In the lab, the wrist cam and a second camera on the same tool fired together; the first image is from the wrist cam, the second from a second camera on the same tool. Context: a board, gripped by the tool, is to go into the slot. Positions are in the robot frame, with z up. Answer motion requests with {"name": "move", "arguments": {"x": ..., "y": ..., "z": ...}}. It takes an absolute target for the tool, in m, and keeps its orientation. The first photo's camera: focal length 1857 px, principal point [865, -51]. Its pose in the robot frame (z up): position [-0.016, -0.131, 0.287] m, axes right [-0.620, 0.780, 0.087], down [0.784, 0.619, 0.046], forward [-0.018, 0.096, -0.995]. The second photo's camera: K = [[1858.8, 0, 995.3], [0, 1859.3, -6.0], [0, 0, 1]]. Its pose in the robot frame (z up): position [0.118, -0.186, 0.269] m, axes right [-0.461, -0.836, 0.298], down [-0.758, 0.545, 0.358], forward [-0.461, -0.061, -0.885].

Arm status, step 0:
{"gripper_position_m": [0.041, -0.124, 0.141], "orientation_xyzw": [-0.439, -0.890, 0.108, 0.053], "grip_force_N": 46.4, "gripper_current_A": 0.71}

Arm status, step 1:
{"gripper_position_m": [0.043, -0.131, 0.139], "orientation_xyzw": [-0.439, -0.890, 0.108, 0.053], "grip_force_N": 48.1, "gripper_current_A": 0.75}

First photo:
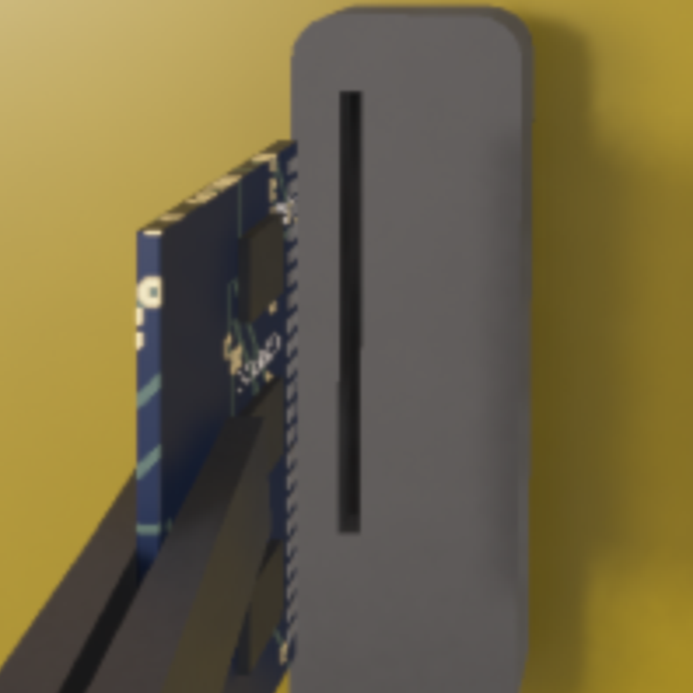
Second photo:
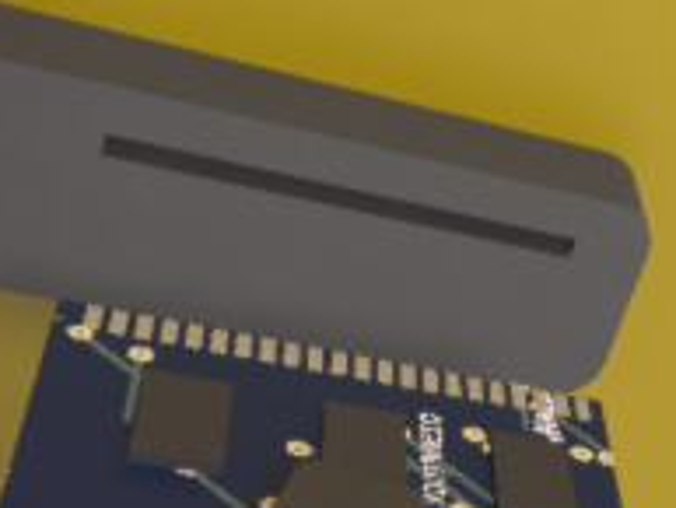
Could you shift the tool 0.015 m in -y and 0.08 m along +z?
{"name": "move", "arguments": {"x": 0.043, "y": -0.146, "z": 0.219}}

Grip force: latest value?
48.1 N
